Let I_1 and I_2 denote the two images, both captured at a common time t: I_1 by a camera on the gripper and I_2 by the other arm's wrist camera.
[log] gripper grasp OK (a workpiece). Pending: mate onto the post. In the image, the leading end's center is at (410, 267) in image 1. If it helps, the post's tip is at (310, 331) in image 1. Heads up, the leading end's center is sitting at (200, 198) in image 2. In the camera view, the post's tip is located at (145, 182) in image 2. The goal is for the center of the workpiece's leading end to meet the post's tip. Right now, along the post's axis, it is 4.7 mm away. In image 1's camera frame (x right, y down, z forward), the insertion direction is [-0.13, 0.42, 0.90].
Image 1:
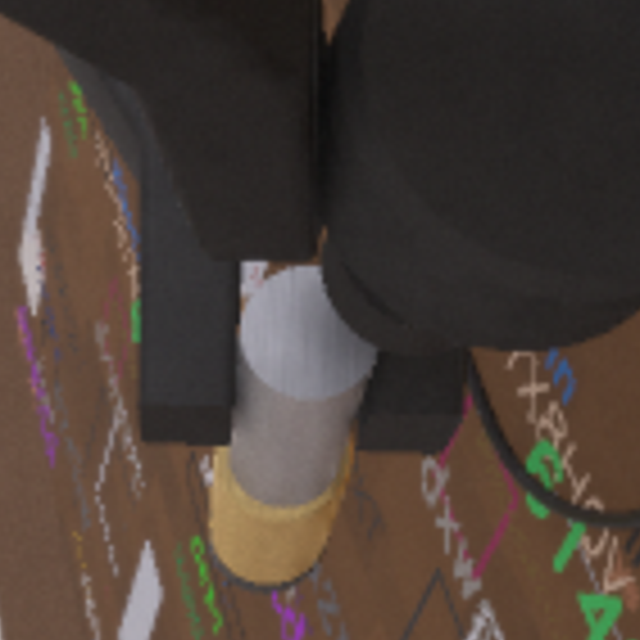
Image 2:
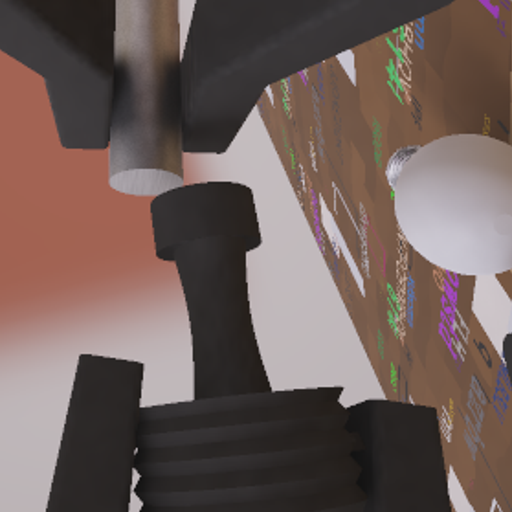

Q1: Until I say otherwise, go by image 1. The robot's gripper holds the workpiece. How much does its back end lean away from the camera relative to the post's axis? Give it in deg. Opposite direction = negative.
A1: -1

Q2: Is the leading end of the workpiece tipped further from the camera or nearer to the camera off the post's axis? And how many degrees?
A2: Further, 1°

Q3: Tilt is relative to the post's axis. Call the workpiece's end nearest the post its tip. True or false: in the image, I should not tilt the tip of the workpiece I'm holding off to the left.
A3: True

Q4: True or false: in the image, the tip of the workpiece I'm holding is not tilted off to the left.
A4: False

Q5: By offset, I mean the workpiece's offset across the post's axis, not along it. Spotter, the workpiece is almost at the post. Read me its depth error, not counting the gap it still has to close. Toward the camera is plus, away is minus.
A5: -8 mm

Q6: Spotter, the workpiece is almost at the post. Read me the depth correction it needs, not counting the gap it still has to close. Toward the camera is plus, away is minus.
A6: +8 mm
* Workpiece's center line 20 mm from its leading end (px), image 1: (463, 202)
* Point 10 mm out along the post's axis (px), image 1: (317, 298)
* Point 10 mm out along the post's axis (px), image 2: (145, 235)
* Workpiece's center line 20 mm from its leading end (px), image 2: (219, 314)
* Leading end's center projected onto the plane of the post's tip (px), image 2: (199, 173)
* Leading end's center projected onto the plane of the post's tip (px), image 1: (405, 283)

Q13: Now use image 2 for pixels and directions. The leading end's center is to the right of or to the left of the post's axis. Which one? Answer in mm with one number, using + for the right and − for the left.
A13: 10
